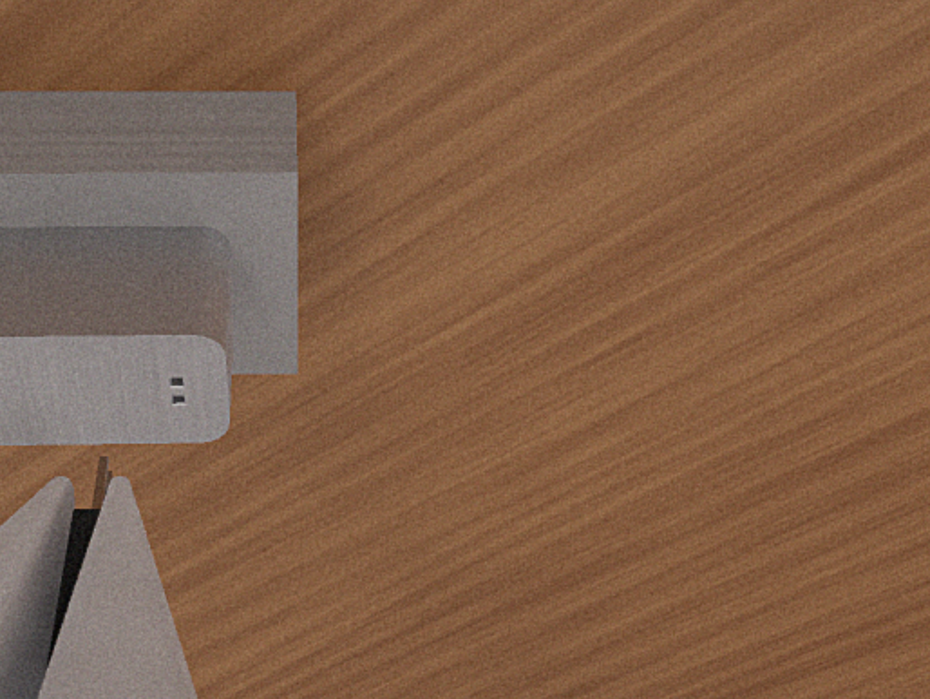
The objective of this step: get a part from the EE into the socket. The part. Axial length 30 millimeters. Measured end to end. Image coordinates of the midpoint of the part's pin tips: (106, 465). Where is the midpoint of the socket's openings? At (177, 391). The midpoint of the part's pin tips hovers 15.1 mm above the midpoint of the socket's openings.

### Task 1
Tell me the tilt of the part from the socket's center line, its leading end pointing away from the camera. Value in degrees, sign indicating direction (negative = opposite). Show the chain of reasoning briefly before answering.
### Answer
Leading end at (106, 465)
10 mm back along its center line: (95, 539)
If it were straight, that would be at (97, 534)
The difference has a component of 6.3 px away from the camera
At about 5.1 px/mm, that's 6.3 / 5.1 = 1.2 mm
Its back end leans asin(1.2 / 10) = 7° that way, so its leading end points towards the camera
So: -7
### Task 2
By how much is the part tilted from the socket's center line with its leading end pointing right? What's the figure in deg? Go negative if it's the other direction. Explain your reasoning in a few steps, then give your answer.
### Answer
Leading end at (106, 465)
10 mm back along its center line: (95, 539)
If it were straight, that would be at (97, 534)
The difference has a component of 1.3 px left
At about 8.62 px/mm, that's 1.3 / 8.62 = 0.2 mm
Its back end leans asin(0.2 / 10) = 1° that way, so its leading end points right
So: 1
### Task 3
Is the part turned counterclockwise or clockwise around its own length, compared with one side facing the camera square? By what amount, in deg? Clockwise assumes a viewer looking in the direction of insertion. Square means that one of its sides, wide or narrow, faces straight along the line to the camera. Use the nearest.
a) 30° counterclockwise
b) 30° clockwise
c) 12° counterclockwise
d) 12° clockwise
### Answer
c
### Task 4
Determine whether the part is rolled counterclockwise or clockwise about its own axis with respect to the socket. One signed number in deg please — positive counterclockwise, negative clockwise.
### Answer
1
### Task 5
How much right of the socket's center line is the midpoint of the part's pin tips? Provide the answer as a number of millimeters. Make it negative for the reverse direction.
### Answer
-8.0
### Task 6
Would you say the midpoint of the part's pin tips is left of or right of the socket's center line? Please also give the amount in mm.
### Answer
8.0 mm left
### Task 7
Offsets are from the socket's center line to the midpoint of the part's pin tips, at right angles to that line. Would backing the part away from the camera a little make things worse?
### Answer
No
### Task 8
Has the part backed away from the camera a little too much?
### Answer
No
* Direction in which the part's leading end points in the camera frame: [0.00, -0.72, 0.69]
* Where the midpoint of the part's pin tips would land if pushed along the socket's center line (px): (118, 375)
